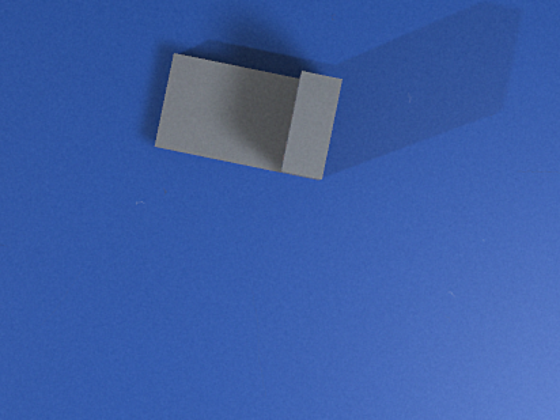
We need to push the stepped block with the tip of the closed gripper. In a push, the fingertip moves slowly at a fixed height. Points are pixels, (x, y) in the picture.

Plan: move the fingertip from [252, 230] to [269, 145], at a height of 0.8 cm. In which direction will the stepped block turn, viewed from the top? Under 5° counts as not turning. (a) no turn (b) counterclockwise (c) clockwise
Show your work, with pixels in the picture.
In the picture, it goes mostly up.
The center of mass is at [274, 121].
The push's line passes through the center of mass.
Pushing up, through the center of mass, slides it with almost no turn.
Answer: a
